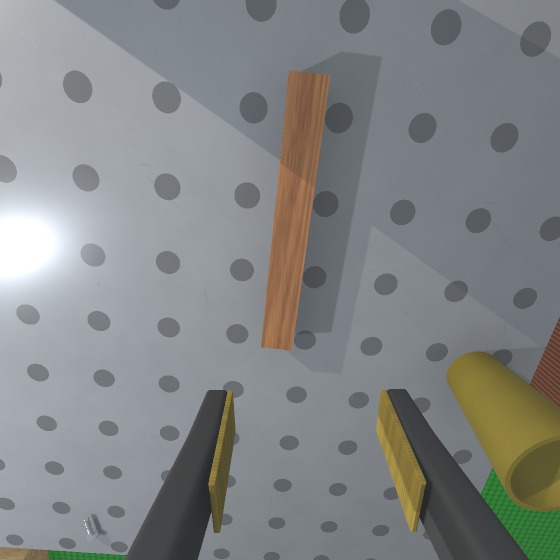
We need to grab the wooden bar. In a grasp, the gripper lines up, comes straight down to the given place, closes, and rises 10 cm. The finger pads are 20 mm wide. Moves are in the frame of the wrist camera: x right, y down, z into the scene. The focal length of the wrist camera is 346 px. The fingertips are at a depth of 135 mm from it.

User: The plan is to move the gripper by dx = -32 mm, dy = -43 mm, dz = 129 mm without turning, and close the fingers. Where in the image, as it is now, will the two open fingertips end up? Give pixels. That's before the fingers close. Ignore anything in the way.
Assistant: [214, 290] and [287, 290]

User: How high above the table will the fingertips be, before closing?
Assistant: 13 mm

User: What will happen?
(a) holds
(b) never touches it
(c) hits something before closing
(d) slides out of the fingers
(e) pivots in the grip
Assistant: c
